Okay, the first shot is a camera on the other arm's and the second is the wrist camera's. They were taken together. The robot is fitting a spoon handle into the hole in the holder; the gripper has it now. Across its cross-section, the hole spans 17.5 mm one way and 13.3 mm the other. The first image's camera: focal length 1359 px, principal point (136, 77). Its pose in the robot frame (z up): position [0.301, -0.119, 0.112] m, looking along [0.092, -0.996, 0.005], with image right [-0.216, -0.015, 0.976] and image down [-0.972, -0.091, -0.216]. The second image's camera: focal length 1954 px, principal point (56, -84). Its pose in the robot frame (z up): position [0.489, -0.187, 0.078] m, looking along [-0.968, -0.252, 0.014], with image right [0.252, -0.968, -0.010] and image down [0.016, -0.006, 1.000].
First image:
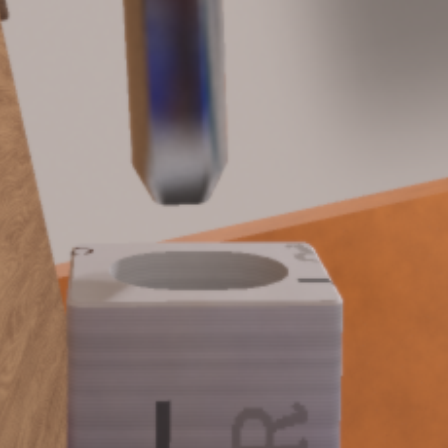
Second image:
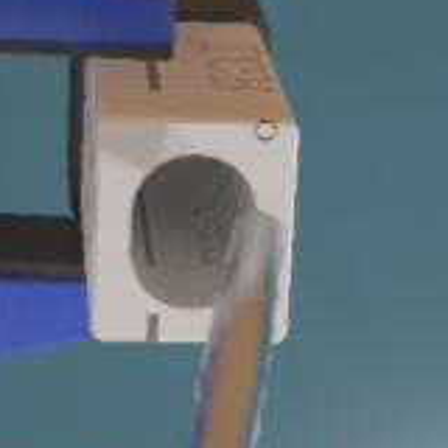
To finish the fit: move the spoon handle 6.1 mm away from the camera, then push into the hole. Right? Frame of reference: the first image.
No. That move goes the wrong way. Tilt the spoon handle's tail end 2.5 degrees right and 10.4 degrees away from the camera, pivoting on its leading end. Roll it 3.7 degrees counterclockwise, as seen from its tail end. Move the spoon handle 6.1 mm toward the camera. Then slide it straight in.

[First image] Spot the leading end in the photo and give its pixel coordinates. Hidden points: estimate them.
(181, 198)

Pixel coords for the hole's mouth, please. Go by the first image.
(198, 269)

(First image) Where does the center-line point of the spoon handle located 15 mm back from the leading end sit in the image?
(175, 57)

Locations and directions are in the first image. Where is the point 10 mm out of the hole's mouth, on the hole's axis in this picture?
(199, 169)

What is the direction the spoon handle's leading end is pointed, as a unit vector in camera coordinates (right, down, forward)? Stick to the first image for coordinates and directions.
[0.05, 0.95, 0.31]

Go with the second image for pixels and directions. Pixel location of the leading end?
(258, 243)

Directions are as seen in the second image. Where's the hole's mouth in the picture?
(193, 232)

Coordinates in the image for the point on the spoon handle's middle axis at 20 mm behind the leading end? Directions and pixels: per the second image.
(245, 314)

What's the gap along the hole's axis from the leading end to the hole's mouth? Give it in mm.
5.7 mm

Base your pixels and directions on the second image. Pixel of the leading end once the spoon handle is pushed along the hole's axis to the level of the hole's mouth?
(252, 222)

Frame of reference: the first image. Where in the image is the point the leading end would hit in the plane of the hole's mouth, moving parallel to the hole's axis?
(181, 252)
